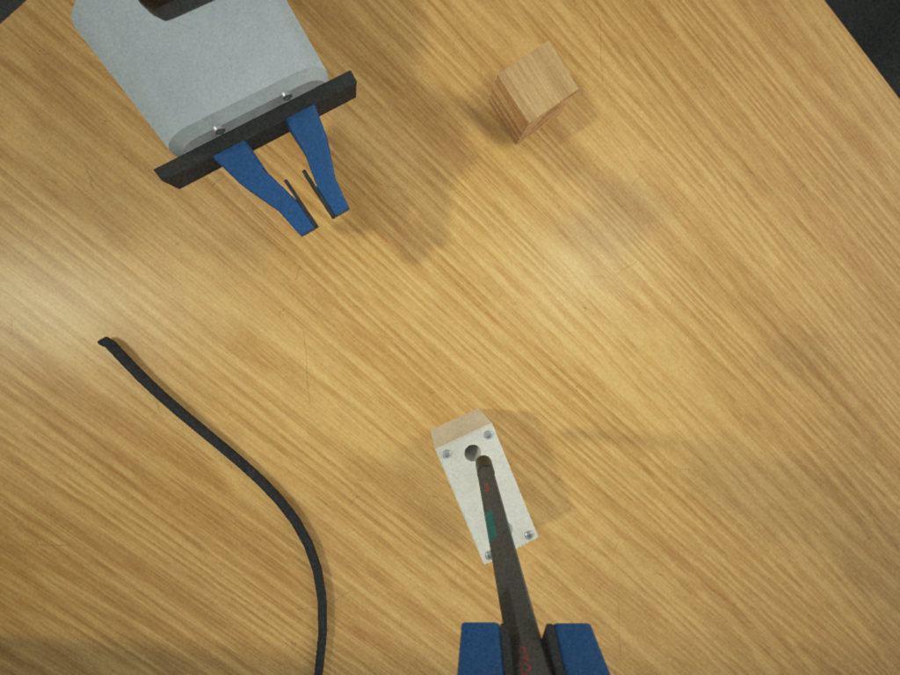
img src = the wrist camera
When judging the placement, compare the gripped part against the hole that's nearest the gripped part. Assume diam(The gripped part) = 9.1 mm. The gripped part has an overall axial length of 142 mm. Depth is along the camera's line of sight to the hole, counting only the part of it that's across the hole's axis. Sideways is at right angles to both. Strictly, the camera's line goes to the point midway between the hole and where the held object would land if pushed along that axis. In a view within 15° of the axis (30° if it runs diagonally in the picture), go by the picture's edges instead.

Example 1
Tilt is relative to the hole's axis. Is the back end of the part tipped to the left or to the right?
left
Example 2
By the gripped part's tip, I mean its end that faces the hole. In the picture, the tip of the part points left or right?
right
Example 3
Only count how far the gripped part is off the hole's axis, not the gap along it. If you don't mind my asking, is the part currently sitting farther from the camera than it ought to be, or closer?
closer
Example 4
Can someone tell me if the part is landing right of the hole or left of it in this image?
It's landing right of it.
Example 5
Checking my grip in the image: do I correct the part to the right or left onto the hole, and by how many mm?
Left, 2.8 mm
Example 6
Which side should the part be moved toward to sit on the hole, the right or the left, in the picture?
left
